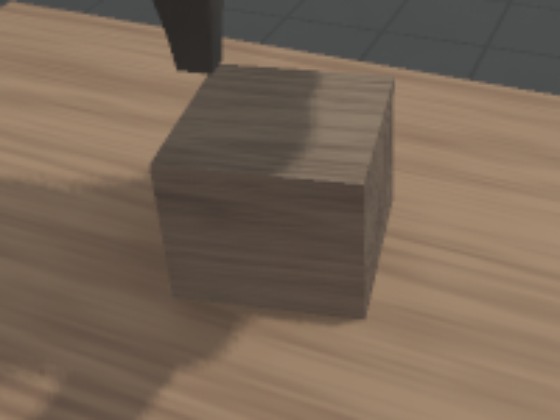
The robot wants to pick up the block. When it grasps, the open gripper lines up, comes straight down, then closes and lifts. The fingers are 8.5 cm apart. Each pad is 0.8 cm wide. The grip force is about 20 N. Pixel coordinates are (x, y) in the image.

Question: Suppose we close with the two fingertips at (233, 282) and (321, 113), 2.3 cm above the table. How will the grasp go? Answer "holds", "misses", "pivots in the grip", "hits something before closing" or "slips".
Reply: holds
